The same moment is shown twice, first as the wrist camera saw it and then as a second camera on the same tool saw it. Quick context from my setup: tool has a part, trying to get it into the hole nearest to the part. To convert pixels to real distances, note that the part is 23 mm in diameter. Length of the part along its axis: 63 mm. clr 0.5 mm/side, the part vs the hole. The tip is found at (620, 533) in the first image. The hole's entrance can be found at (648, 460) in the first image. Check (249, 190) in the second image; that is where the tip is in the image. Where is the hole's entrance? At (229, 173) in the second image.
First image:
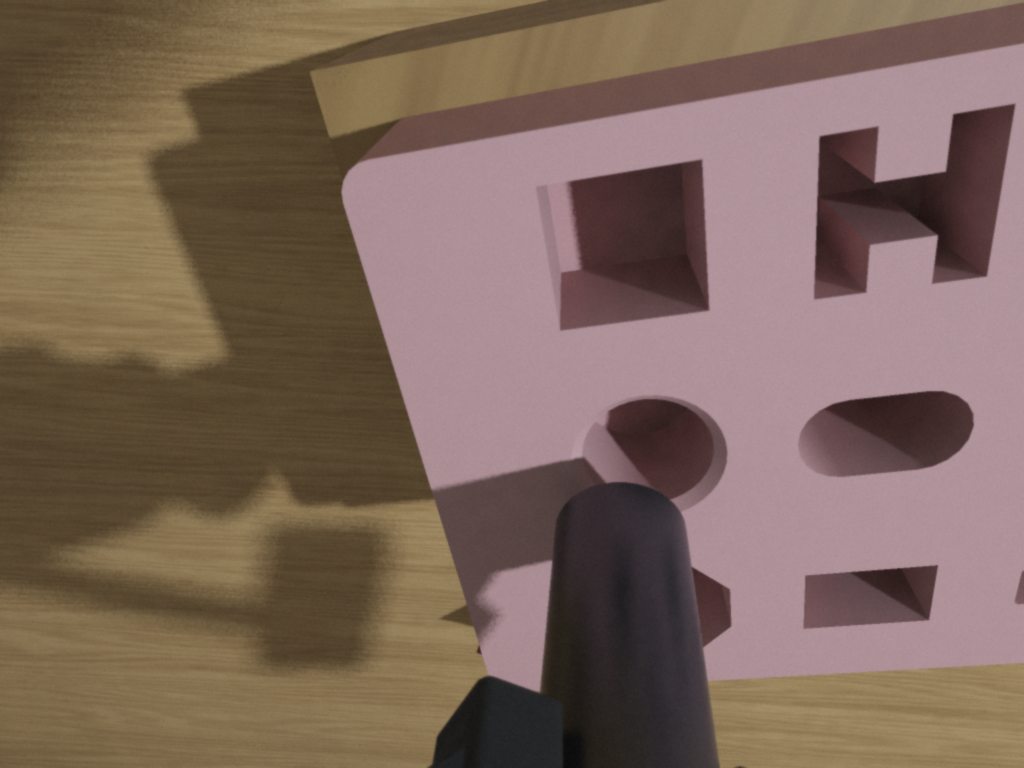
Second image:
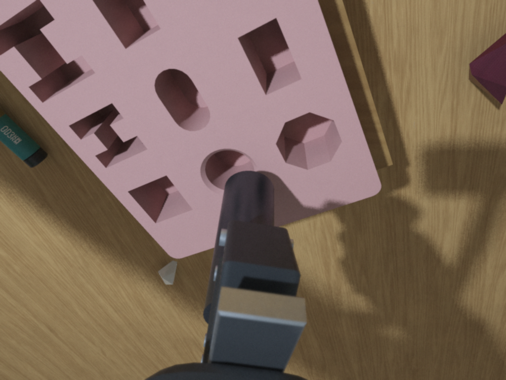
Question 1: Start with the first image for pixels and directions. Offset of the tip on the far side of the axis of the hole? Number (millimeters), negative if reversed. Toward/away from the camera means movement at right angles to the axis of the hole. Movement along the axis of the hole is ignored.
8.0
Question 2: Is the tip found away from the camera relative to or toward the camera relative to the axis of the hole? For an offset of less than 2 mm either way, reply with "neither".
Away
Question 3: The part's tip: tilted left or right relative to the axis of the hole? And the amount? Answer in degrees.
Right, 2.6°
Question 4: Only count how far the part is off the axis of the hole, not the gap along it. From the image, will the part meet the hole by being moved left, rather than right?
No
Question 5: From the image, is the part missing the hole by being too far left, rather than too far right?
Yes
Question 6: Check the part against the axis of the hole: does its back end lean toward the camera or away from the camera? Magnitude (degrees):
Toward, 1.5°
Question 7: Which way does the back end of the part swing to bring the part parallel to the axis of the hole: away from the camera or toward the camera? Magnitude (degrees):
Away, 1.5°
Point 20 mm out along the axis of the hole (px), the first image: (660, 537)
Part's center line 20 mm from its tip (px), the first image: (622, 622)
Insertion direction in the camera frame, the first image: [0.07, -0.52, 0.85]
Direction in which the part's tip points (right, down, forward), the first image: [0.12, -0.50, 0.86]
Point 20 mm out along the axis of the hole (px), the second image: (224, 200)
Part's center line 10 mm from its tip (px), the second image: (248, 205)
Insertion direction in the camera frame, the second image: [0.05, -0.61, 0.79]
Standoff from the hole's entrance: 9.7 mm
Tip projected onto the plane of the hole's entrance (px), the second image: (250, 178)
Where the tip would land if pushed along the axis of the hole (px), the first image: (616, 497)
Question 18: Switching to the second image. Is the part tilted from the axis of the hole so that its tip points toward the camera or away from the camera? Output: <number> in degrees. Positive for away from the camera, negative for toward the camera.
-3.0
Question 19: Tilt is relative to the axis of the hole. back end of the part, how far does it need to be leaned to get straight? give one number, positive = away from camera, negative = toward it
-3.0°
